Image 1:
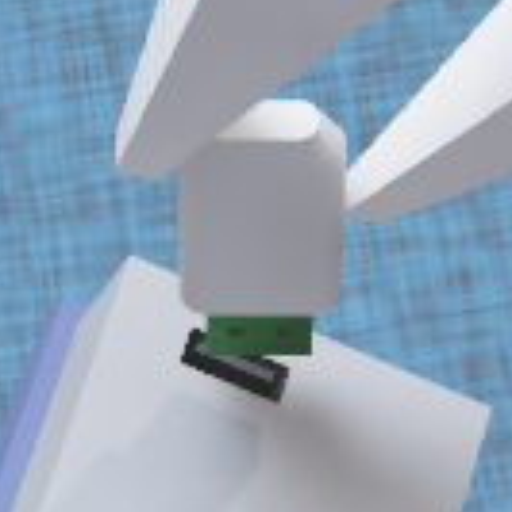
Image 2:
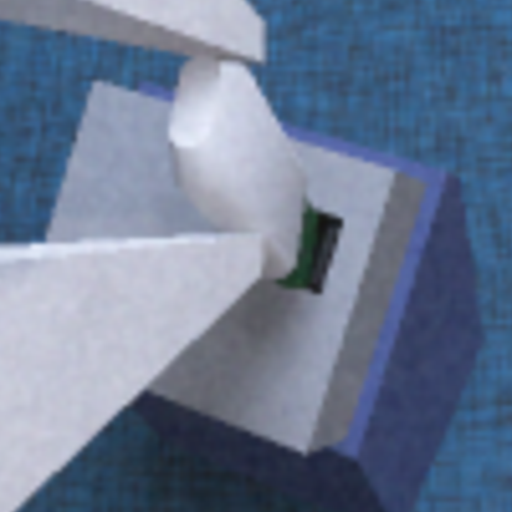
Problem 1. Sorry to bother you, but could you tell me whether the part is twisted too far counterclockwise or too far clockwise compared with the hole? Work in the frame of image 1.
Counterclockwise
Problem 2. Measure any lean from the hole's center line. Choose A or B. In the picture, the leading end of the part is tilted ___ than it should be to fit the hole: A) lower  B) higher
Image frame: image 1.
A
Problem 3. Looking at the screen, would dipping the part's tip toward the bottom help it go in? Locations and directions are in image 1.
No
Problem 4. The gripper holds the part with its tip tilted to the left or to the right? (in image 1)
The tip is tilted to the right.
